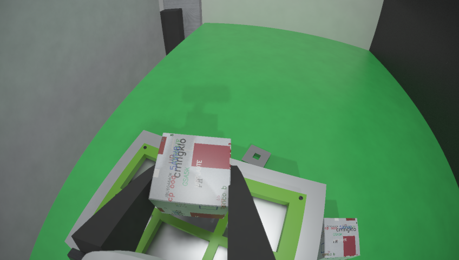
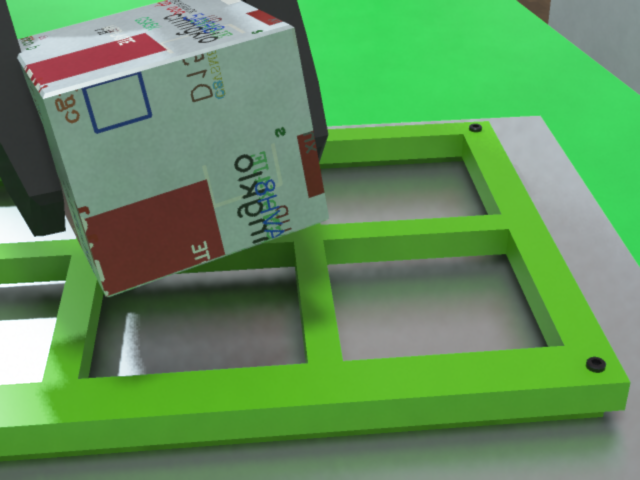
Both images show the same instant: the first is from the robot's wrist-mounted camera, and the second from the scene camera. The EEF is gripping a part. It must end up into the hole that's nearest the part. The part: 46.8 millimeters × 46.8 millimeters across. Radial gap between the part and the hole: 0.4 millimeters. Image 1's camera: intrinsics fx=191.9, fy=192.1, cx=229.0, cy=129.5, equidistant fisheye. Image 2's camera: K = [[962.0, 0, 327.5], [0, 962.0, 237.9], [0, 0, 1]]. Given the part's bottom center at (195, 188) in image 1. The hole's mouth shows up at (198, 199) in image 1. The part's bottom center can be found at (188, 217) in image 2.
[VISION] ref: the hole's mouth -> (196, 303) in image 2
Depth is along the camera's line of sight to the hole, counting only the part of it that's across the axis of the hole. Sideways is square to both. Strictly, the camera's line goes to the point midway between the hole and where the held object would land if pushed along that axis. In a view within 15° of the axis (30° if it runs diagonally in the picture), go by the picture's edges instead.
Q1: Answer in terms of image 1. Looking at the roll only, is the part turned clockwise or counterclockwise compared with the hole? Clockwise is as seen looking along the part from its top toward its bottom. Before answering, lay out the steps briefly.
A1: Across its bottom, its midline runs from (167, 185) to (223, 190)
Matched to the hole, that would run from (170, 176) to (221, 199)
So it's rolled about 19° counterclockwise
Answer: Counterclockwise

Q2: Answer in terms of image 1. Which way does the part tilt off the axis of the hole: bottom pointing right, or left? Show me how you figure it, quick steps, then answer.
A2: Bottom at (195, 188)
30 mm back along its center line: (193, 173)
If it were straight, that would be at (189, 168)
The difference has a component of 2.3 px right
At about 1.49 px/mm, that's 2.3 / 1.49 = 1.5 mm
Its top leans asin(1.5 / 30) = 3° that way, so its bottom points left
Answer: Left

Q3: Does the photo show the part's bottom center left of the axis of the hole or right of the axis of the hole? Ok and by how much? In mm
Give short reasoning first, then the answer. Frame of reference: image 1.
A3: Bottom at (195, 188), hole at (198, 199)
Gap along the axis ≈ 23.0 mm
Pushed straight in, it lands at (198, 199)
Its miss has a component of 0.3 px left
Scale that way ≈ 1.1 px/mm
Offset = 0.3 / 1.1 = 0.3 mm
Answer: Left, 0.3 mm

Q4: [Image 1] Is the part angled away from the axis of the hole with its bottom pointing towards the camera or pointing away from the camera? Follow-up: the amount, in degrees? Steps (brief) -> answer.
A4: If it were straight, the part would be seen about 28° from end-on
It's seen about 19° from end-on
Its top leans 28 - 19 = 9° towards the camera, so its bottom points away from the camera
Answer: Away, 9°
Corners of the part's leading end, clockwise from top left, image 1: (171, 160), (224, 165), (222, 218), (163, 212)
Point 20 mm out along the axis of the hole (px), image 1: (195, 189)
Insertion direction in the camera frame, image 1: [-0.02, 0.70, 0.72]
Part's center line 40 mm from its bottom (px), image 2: (142, 38)
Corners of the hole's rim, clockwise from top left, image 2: (102, 253), (293, 241), (308, 363), (77, 379)
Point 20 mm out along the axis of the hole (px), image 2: (188, 229)
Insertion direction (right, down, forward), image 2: [0.01, 0.84, 0.54]
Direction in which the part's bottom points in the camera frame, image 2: [0.16, 0.87, 0.46]
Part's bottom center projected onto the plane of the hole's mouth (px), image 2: (197, 303)
